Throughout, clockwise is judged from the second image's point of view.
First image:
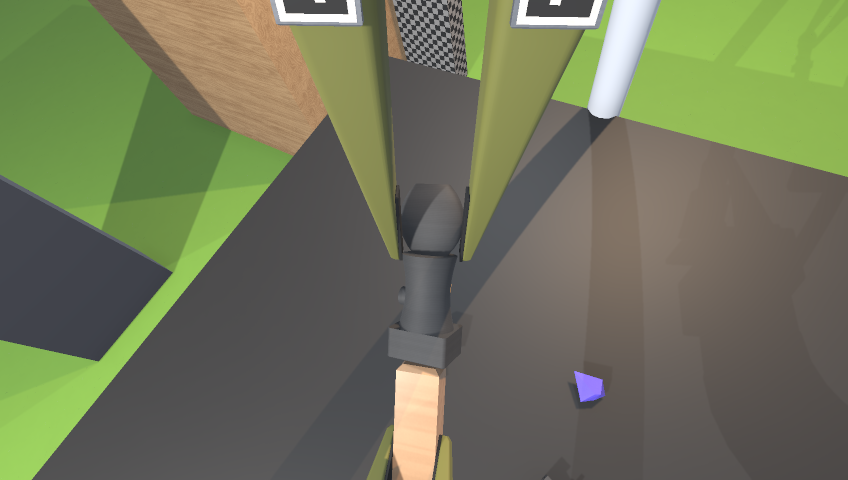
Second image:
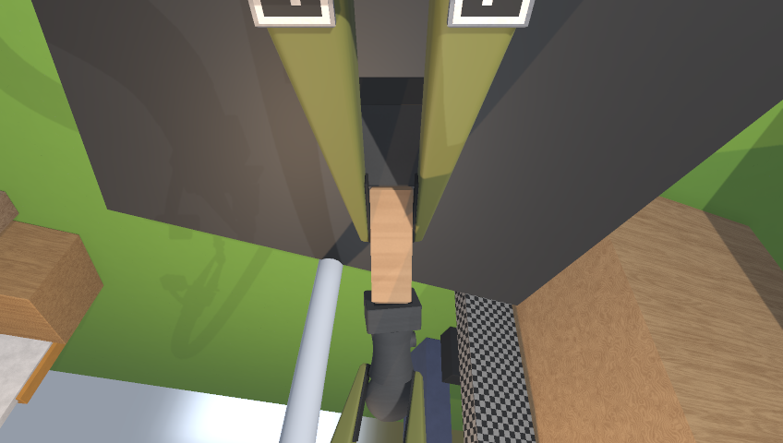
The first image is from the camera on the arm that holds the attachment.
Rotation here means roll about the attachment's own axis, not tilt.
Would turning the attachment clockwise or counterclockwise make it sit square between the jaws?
Clockwise

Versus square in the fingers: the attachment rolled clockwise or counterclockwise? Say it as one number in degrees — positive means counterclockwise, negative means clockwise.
24
